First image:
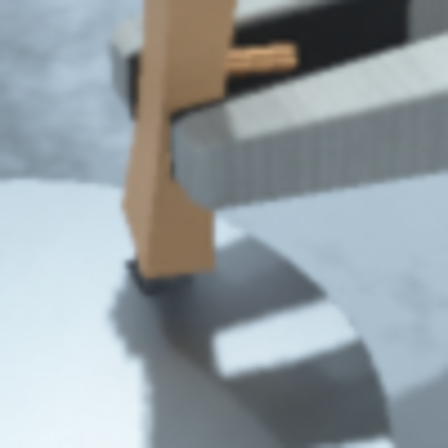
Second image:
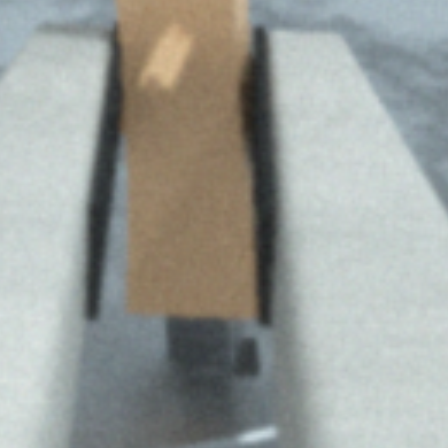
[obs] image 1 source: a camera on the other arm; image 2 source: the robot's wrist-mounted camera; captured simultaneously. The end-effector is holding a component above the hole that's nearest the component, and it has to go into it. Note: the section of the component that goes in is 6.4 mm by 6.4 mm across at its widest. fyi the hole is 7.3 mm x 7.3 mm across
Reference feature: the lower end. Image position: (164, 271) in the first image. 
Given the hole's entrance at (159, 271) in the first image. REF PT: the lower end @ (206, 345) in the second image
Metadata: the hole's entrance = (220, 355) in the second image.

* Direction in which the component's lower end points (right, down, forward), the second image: [0.05, 0.94, 0.34]
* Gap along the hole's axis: 1 mm
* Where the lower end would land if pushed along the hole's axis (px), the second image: (206, 355)
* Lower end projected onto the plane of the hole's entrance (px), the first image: (164, 278)
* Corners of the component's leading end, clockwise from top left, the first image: (133, 256), (182, 250), (194, 287), (144, 292)
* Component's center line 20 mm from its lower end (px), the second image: (193, 156)
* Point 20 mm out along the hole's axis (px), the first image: (154, 146)
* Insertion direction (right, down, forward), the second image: [-0.05, 0.96, 0.28]
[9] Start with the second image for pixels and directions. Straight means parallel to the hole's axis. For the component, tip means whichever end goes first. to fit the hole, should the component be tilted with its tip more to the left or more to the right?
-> left
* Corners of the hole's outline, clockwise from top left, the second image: (182, 334), (258, 337), (260, 377), (181, 374)
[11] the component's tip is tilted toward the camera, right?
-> no
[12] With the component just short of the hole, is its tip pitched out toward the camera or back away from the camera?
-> Back away from the camera
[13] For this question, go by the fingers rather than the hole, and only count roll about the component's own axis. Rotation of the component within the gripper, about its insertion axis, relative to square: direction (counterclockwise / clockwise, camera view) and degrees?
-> clockwise, 10°
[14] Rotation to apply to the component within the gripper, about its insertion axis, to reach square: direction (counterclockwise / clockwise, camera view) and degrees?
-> counterclockwise, 10°
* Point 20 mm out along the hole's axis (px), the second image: (230, 161)
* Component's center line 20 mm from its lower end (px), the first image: (174, 152)
